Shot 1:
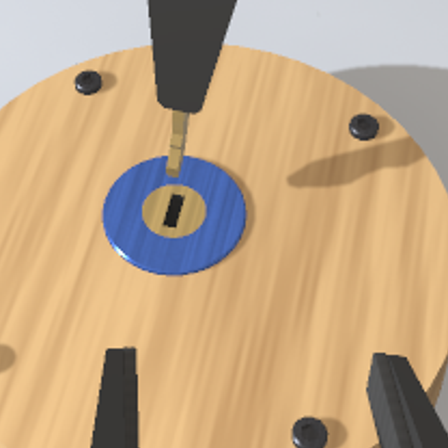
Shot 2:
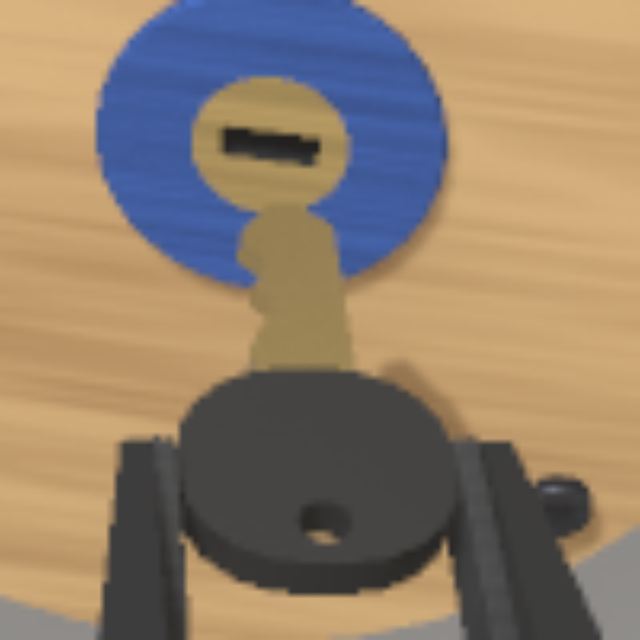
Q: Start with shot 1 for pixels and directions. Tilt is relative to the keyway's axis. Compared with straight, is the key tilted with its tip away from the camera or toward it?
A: It's tilted with its tip toward the camera.

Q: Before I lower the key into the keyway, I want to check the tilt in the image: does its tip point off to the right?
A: No

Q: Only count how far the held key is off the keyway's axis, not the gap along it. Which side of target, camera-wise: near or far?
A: Far.
